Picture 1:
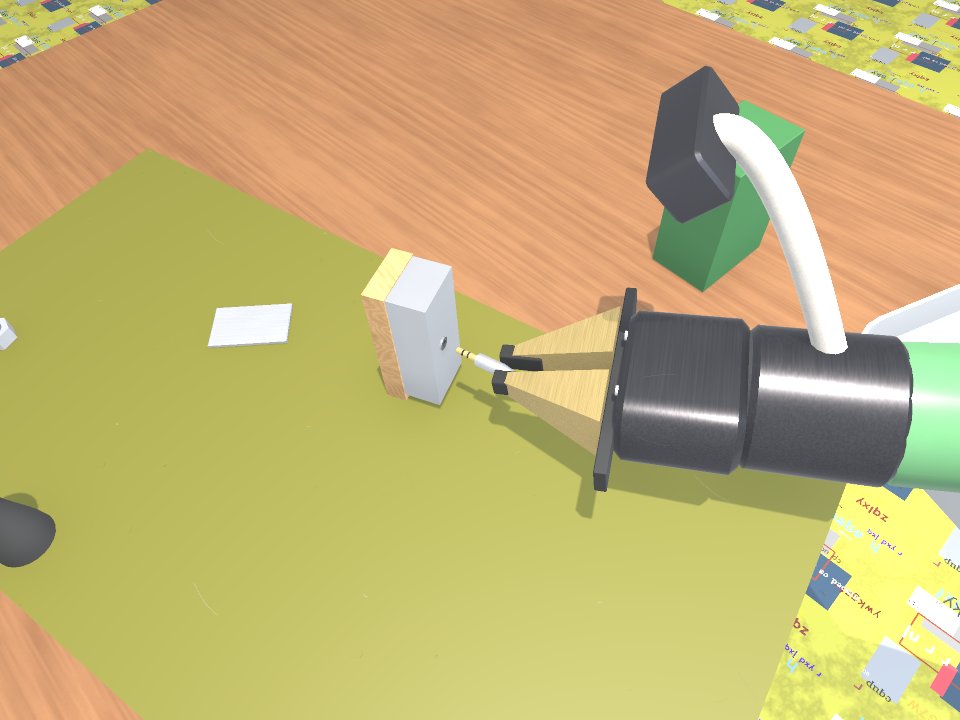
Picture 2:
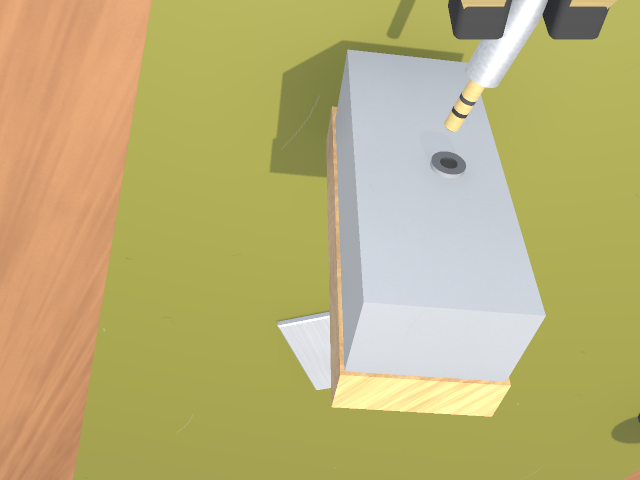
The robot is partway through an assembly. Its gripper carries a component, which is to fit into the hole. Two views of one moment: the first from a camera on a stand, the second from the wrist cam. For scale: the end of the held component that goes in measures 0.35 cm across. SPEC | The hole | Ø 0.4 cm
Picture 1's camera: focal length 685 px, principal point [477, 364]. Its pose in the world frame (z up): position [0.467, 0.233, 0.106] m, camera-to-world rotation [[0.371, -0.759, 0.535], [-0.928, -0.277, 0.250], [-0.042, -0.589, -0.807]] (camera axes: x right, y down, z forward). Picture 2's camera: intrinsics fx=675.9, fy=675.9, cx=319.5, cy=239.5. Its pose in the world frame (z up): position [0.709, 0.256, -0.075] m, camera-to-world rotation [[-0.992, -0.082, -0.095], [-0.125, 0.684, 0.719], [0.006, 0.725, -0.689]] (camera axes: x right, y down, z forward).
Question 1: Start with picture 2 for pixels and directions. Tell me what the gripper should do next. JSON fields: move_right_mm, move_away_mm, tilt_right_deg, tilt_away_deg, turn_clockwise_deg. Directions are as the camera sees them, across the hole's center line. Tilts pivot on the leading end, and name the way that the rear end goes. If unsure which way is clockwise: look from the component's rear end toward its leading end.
{"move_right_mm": 2.1, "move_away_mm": -3.1, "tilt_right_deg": -11, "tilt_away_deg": -1, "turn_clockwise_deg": 0}
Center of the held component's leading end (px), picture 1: [456, 349]
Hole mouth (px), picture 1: [444, 343]
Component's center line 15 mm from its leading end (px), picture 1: [479, 360]
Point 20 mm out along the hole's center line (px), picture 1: [478, 353]
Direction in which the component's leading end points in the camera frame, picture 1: [-0.84, -0.39, 0.39]
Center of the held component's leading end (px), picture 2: [450, 127]
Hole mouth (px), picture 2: [448, 162]
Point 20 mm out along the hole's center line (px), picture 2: [475, 84]
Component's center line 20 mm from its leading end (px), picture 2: [497, 51]
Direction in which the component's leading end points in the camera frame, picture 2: [-0.31, 0.62, 0.72]
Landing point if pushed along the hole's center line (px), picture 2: [442, 151]
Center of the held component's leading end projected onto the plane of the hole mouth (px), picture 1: [445, 346]

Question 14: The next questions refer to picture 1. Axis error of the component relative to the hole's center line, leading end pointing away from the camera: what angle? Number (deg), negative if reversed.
9

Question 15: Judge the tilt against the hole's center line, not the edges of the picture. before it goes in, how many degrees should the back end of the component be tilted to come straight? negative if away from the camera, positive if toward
-9°
